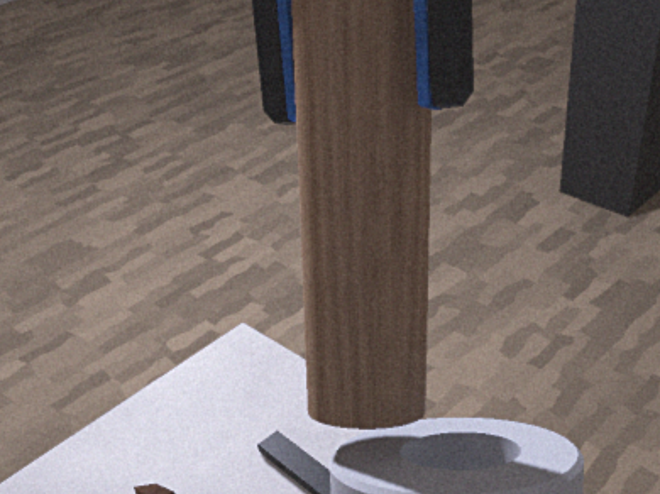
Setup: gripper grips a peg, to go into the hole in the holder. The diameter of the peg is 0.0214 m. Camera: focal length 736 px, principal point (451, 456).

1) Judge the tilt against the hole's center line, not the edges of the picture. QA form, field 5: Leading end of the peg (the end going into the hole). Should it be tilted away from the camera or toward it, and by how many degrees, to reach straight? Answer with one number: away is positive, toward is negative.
-2°

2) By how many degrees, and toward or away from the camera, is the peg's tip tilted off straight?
2 degrees, away from the camera.

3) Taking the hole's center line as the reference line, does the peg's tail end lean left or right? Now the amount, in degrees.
2 deg right

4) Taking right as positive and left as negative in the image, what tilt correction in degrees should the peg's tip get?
2°

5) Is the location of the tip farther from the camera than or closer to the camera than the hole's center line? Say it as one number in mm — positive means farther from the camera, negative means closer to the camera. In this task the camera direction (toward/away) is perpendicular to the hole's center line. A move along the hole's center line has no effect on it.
3.7

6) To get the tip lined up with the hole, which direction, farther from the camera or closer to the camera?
Closer
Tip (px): (367, 410)
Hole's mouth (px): (460, 449)
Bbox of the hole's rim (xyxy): [400, 432, 521, 469]
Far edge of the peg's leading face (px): (369, 395)
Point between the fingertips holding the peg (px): (364, 115)
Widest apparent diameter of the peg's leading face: 117 px
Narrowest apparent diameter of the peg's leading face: 34 px
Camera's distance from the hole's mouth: 13.4 cm
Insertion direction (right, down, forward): [0.01, 0.95, 0.32]
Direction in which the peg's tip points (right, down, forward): [-0.03, 0.94, 0.35]
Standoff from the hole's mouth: 6.8 mm
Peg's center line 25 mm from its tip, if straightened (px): (359, 270)
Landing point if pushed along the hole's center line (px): (369, 446)
